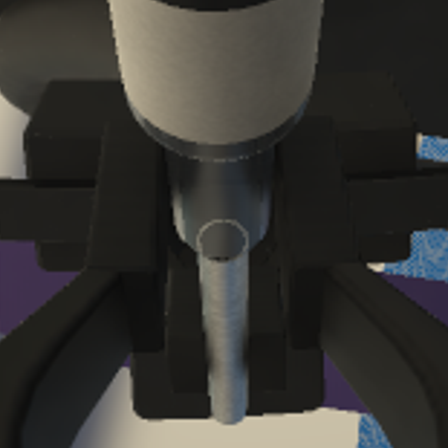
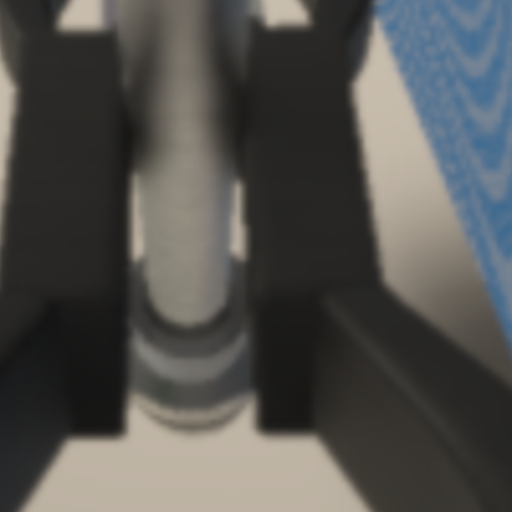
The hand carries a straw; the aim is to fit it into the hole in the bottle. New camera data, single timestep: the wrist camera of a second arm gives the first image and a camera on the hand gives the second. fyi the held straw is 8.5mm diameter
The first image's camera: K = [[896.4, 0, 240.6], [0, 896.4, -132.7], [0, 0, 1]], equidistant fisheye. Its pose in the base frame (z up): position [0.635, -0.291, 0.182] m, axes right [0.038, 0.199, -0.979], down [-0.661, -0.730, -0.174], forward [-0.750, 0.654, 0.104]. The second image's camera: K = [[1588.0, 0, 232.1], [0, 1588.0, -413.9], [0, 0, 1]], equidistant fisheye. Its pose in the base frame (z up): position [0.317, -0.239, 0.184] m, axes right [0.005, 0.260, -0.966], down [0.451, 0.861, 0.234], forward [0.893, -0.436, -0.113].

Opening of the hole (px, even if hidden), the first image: (221,216)
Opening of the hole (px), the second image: (188,296)
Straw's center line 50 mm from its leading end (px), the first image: (226,353)
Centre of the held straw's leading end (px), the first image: (222,240)
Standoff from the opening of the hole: 10.1 mm
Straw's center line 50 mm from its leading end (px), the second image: (185,138)
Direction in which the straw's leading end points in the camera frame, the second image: [-0.02, 0.63, 0.78]
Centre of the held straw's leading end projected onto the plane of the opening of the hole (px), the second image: (188,298)
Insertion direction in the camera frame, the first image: [0.01, -0.74, -0.67]
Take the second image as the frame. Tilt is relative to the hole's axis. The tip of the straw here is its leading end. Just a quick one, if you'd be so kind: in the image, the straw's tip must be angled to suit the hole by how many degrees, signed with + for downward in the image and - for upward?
-6°
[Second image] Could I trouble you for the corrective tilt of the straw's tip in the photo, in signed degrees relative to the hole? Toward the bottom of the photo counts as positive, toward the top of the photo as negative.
-6°
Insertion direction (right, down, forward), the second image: [-0.02, 0.55, 0.84]
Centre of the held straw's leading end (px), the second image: (188,286)
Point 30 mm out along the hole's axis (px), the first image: (223,284)
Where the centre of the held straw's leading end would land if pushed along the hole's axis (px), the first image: (221,214)
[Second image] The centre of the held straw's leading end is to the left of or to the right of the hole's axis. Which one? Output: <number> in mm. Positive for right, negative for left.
0.0
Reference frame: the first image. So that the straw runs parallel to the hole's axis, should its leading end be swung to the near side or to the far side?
Near side
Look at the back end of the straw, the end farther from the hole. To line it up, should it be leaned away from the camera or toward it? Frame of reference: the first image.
Away
